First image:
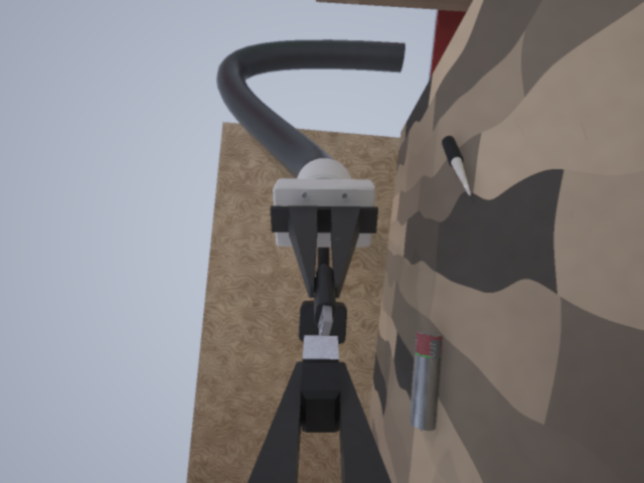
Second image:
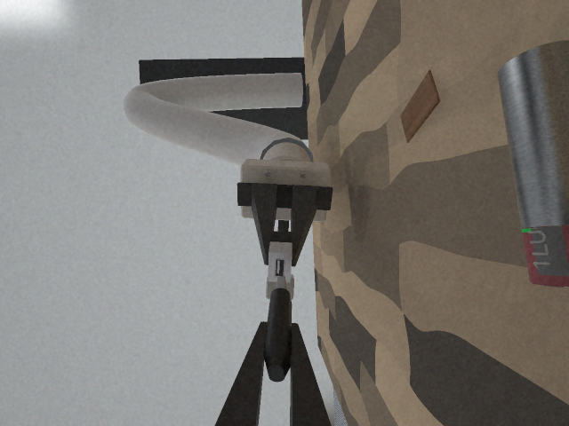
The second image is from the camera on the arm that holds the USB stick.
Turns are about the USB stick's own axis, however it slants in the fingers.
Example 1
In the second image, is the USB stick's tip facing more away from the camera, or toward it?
away
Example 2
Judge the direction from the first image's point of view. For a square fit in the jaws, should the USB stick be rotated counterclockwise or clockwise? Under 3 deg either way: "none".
counterclockwise
